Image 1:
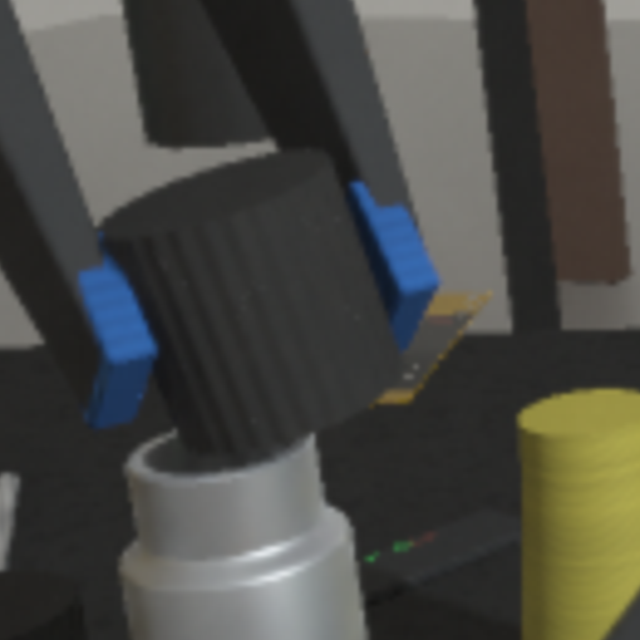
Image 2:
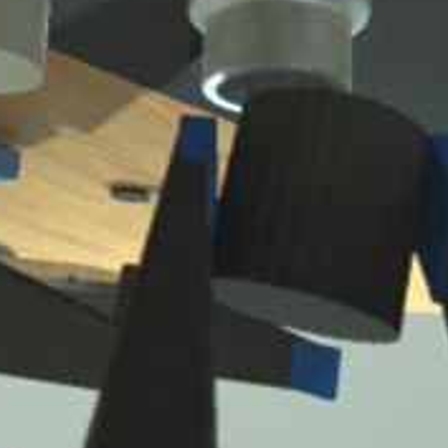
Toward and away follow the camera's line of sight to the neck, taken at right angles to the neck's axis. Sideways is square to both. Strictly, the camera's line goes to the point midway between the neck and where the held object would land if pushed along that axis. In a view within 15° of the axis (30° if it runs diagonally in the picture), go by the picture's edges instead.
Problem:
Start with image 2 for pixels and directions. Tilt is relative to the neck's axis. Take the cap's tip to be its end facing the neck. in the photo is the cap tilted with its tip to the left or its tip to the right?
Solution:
right
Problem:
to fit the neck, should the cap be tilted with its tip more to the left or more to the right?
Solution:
left
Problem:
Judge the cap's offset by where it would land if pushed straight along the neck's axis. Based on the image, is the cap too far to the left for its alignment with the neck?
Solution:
No
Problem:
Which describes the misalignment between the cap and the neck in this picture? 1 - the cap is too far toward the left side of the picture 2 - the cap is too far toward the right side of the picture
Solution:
2
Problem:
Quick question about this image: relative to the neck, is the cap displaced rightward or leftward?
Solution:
It's displaced rightward.
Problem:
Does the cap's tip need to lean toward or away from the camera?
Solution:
It needs to lean toward the camera.
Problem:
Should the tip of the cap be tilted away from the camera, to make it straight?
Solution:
No
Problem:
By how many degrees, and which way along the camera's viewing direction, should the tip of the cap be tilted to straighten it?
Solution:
4° toward the camera
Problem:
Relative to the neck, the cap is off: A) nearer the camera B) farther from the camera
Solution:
B
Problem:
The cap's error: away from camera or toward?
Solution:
Away from the camera.
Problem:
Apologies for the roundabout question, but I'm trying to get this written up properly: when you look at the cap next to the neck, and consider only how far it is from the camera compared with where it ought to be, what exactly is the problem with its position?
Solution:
It's too far from the camera
